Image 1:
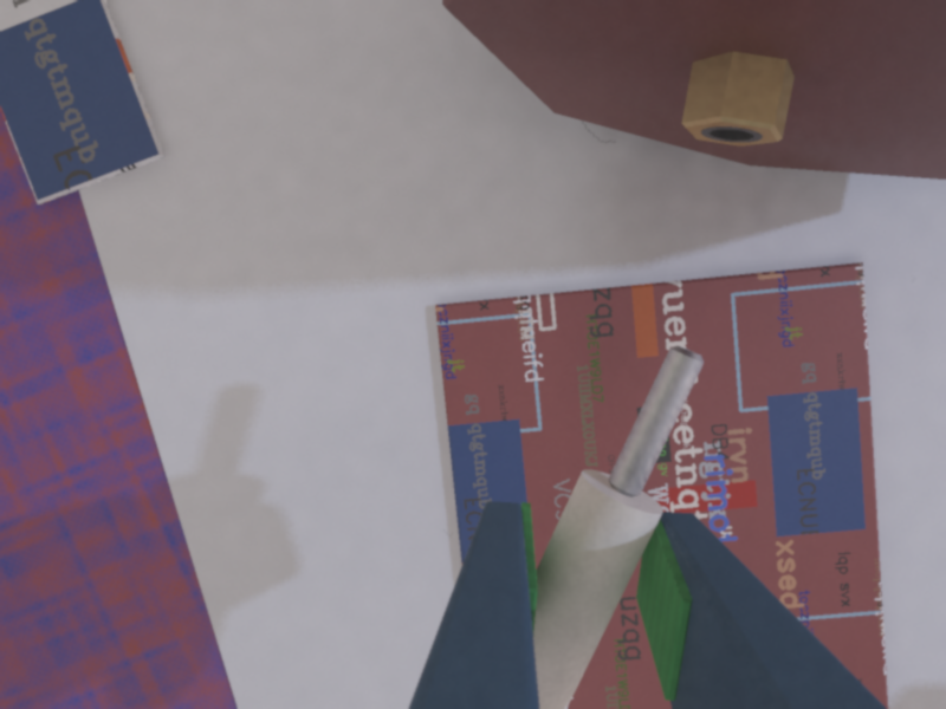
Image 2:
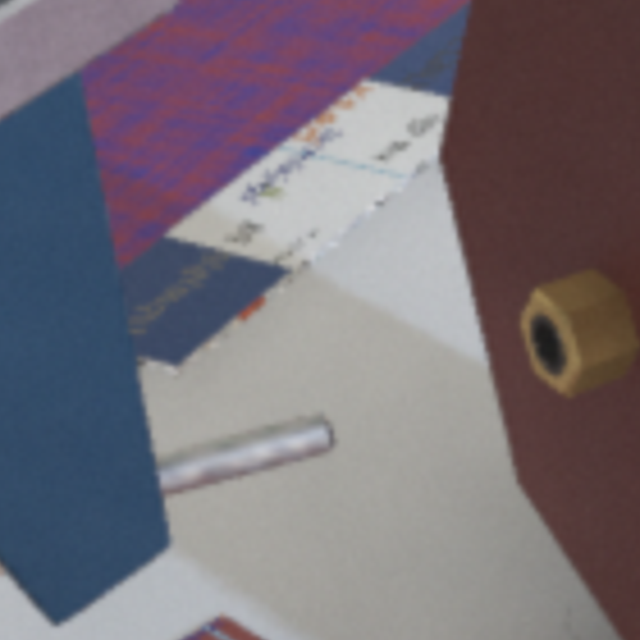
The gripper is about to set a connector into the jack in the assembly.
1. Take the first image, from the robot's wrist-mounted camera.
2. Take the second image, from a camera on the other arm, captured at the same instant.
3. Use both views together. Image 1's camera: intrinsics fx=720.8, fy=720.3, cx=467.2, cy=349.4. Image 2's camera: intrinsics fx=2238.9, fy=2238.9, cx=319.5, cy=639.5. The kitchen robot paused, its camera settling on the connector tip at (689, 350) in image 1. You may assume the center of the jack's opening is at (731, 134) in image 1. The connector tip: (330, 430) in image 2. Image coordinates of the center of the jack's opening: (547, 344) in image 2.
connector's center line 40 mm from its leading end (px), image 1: (545, 650)
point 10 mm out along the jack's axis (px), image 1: (714, 226)
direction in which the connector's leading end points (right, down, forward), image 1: [0.39, -0.91, -0.15]
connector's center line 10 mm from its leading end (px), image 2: (227, 457)
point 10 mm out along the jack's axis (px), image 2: (459, 377)
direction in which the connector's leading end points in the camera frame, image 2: [0.96, -0.27, 0.10]
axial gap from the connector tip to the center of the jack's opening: 24.0 mm
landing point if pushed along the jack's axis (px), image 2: (547, 350)
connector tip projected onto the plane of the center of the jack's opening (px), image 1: (729, 135)
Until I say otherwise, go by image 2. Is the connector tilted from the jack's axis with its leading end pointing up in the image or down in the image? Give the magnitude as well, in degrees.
down, 5°
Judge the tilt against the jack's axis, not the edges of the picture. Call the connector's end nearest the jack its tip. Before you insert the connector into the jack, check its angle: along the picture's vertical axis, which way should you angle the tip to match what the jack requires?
Up
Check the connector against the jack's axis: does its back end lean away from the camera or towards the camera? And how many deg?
away, 14°
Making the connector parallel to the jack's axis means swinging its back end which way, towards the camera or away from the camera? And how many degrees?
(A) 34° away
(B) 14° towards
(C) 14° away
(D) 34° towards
B
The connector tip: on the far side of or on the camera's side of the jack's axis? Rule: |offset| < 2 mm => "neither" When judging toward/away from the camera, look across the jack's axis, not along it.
neither
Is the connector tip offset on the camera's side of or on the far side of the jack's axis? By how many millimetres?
far side, 0.4 mm
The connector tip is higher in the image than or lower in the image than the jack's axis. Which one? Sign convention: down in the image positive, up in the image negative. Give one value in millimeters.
0.5
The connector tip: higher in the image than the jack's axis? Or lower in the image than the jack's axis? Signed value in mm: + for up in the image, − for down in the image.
-0.5
